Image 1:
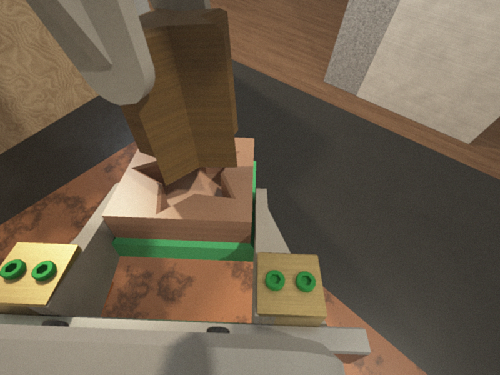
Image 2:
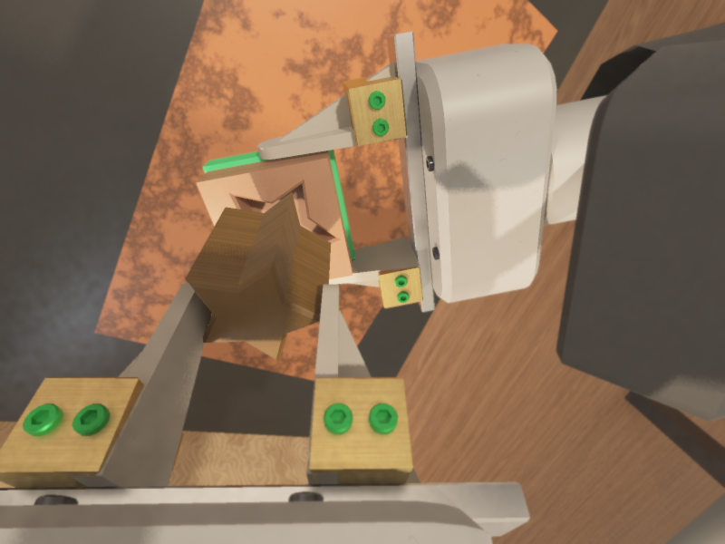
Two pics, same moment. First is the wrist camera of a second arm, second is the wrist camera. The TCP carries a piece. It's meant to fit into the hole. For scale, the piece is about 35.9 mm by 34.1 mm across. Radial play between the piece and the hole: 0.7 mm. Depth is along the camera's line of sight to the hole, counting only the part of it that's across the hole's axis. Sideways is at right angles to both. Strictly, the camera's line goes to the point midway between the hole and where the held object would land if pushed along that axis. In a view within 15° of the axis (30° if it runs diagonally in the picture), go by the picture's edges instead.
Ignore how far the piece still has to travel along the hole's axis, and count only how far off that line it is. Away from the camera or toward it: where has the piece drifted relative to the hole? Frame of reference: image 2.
Toward it

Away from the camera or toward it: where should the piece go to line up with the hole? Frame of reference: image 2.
Away from it

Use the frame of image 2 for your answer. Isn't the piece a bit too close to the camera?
Yes

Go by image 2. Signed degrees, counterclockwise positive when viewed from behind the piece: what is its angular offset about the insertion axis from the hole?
+3

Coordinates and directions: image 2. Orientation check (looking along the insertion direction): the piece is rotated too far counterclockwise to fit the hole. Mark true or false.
True

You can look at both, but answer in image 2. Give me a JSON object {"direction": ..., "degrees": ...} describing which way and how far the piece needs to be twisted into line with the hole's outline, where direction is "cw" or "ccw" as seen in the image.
{"direction": "cw", "degrees": 3}

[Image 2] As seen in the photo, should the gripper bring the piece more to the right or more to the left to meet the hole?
It should bring it more to the right.

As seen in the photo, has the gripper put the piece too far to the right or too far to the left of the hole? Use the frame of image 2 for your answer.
It has put it too far to the left.

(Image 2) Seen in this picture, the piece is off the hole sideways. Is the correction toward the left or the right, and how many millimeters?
Toward the right, 1.3 mm

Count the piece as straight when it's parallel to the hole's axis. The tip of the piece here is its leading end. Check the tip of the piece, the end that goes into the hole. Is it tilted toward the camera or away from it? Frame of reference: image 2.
Toward the camera
